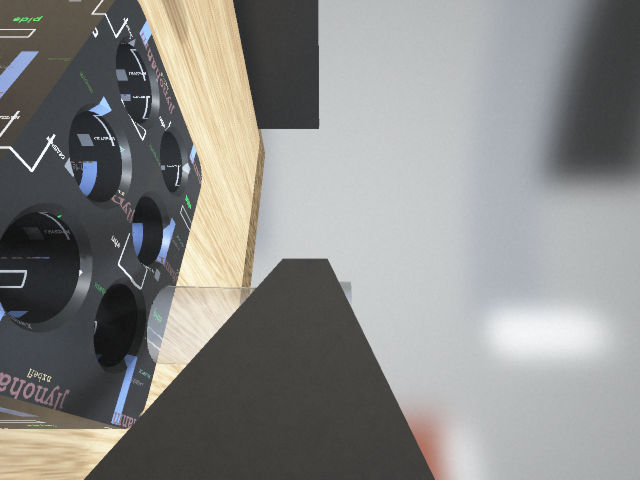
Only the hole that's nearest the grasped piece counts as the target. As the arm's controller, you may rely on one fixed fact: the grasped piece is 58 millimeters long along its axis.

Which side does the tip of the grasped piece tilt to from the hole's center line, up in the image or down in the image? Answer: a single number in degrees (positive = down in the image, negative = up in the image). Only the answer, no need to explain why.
-1.4
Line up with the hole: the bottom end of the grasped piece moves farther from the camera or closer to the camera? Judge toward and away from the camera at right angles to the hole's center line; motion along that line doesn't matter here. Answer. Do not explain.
closer
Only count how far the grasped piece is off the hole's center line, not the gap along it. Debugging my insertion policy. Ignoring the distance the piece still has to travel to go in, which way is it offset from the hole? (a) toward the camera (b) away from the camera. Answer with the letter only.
b
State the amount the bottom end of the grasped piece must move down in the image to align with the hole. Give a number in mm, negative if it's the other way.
0.1
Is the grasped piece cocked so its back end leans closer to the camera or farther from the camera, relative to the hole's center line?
closer
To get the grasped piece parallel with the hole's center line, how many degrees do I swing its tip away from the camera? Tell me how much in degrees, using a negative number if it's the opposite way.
-2.3
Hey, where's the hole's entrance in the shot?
[123, 324]
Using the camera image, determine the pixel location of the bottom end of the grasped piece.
[163, 323]
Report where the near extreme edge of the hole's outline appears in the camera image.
[98, 324]
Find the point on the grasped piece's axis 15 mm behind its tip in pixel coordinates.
[211, 325]
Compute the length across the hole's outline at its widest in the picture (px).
84 px
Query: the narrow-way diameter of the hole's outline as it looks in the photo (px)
43 px
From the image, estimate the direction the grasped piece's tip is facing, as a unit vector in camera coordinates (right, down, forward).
[-1.00, -0.01, 0.05]
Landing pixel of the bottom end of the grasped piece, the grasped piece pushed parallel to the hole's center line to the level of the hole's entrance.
[124, 323]
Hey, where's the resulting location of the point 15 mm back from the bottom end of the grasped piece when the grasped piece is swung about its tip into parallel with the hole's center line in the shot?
[211, 323]
